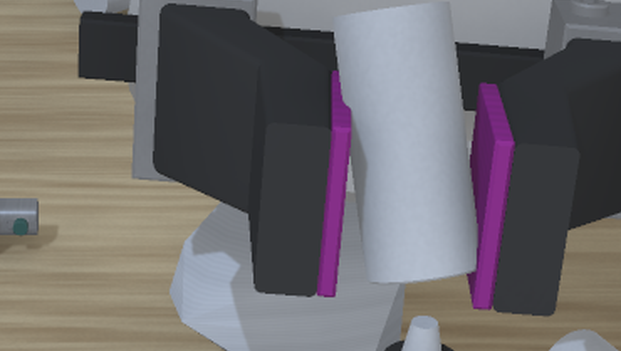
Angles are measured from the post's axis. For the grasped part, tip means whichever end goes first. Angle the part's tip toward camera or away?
away
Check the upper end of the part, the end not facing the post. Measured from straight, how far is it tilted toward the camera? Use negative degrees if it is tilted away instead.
-21°
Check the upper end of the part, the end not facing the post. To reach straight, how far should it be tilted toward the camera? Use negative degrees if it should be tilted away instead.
21°
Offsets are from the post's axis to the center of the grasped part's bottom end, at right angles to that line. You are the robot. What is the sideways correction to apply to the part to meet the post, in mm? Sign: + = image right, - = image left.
+0.6 mm
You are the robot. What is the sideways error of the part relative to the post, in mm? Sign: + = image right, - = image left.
-0.6 mm
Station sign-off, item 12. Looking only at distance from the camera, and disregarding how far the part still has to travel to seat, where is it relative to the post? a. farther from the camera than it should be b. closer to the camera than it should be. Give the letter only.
a
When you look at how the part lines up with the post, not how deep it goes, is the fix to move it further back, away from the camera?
No
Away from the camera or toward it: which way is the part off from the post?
away
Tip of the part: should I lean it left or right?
Left.
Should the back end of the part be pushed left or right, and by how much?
Right, 12°
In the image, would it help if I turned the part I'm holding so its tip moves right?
No
